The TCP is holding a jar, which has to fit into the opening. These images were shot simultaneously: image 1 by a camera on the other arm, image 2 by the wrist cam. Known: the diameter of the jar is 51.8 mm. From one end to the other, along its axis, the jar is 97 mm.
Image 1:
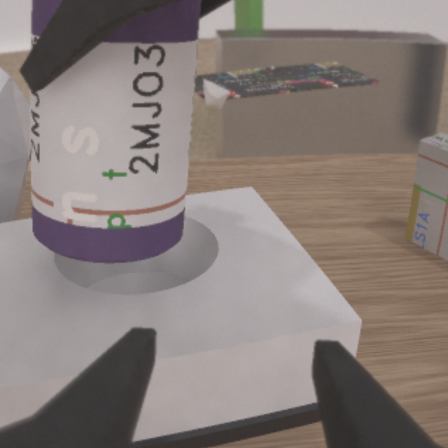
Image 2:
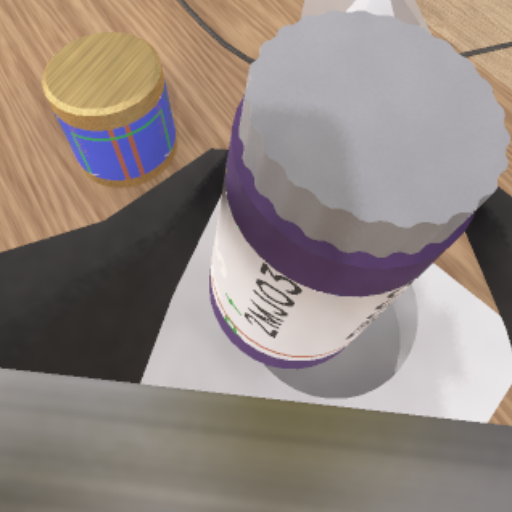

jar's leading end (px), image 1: (107, 232)
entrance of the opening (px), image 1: (136, 247)
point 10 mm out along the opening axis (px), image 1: (134, 224)
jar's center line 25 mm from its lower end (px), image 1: (109, 163)
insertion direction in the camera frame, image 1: [0.04, 0.82, 0.57]
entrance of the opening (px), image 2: (329, 301)
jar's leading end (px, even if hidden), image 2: (288, 285)
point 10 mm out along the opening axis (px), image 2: (332, 291)
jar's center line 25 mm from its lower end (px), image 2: (302, 256)
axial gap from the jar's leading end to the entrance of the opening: 13.7 mm
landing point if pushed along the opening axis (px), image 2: (286, 300)
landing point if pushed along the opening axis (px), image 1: (111, 266)
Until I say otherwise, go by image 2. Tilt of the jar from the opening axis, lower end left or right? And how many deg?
8 degrees left
